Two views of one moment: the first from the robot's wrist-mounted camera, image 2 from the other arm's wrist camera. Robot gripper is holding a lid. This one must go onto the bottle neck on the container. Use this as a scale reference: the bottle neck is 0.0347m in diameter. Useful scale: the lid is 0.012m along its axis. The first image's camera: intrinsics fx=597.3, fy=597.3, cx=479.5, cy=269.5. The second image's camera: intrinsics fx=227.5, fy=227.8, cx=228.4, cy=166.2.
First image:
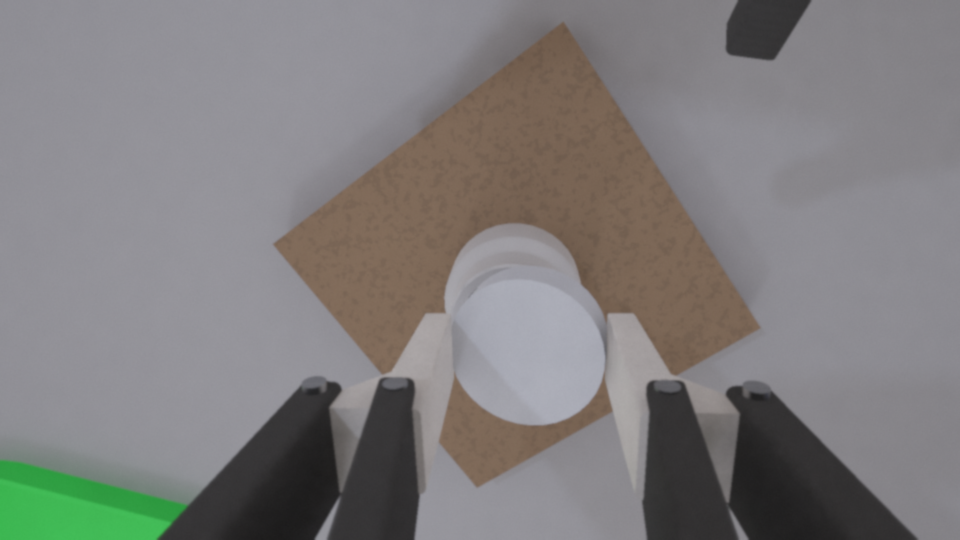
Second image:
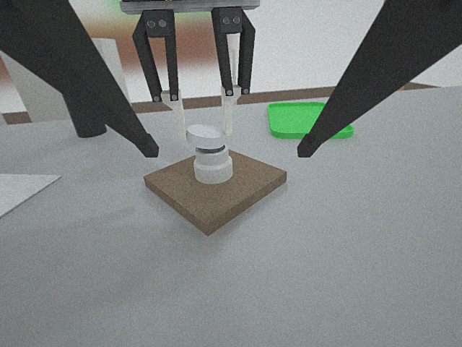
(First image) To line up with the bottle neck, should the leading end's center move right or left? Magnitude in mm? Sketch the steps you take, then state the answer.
Leading end at [533, 336], bottle neck at [512, 324]
Gap along the axis ≈ 7.6 mm
Pushed straight on, it lands at [532, 324]
Its miss has a component of 20.8 px right
Scale that way ≈ 3.67 px/mm
Offset = 20.8 / 3.67 = 5.7 mm
Answer: 5.7 mm left
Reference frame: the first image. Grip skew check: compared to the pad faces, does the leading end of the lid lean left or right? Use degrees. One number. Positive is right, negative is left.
11
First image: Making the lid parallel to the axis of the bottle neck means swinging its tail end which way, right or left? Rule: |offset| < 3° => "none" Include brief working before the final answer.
Leading end at [533, 336]
10 mm back along its center line: [525, 352]
If it were straight, that would be at [533, 353]
The difference has a component of 8.1 px left
At about 4.1 px/mm, that's 8.1 / 4.1 = 2.0 mm
Its tail end leans asin(2.0 / 10) = 12° that way, so its leading end points right
Answer: right
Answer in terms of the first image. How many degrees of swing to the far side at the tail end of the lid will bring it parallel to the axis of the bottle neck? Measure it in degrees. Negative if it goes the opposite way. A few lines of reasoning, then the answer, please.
Leading end at [533, 336]
10 mm back along its center line: [525, 352]
If it were straight, that would be at [533, 353]
The difference has a component of 0.5 px to the near side
At about 3.7 px/mm, that's 0.5 / 3.7 = 0.1 mm
Its tail end leans asin(0.1 / 10) = 1° that way, so its leading end points to the far side
Answer: 1
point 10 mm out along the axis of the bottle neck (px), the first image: [511, 340]
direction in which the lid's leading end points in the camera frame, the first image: [0.27, -0.29, 0.92]
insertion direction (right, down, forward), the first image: [0.08, -0.31, 0.95]
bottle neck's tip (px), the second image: [211, 147]
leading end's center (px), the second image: [205, 141]
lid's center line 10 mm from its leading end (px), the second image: [206, 132]
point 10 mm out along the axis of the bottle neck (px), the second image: [210, 138]
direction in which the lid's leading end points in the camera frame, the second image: [-0.15, 0.88, 0.46]
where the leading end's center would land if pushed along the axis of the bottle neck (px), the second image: [206, 148]
